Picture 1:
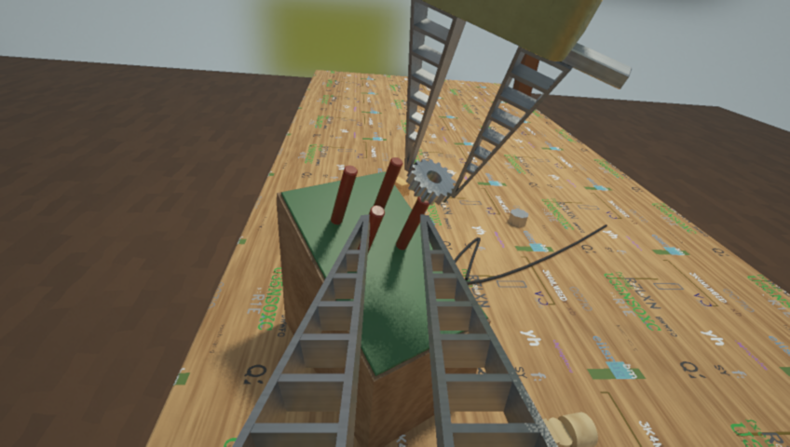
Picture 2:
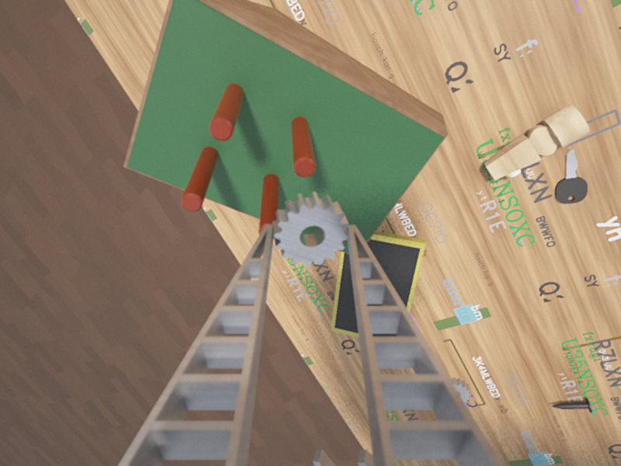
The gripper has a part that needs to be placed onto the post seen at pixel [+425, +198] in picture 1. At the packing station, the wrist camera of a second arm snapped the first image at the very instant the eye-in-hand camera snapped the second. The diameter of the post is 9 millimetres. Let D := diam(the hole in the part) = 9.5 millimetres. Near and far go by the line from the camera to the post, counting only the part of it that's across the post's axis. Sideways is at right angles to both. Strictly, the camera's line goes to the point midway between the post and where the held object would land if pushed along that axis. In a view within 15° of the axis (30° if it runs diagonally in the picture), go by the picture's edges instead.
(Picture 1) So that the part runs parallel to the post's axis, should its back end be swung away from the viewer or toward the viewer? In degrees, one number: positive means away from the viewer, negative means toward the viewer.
0.3
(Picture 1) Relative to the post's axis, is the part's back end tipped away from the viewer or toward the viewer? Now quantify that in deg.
0.3° toward
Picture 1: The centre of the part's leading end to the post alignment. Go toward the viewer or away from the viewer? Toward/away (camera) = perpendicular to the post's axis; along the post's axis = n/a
Away
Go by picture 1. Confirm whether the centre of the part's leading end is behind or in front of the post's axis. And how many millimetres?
13.0 mm in front
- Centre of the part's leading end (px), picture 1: (427, 186)
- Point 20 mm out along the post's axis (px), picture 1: (436, 176)
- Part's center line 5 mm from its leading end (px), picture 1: (431, 180)
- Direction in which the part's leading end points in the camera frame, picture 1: [-0.38, 0.57, 0.73]
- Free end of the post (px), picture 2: (304, 168)
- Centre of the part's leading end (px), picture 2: (308, 224)
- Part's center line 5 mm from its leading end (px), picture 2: (311, 231)
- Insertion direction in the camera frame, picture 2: [-0.06, -0.58, 0.81]
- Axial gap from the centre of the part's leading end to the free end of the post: 20.8 mm
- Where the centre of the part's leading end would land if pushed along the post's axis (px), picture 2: (305, 196)
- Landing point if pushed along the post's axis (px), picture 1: (416, 209)
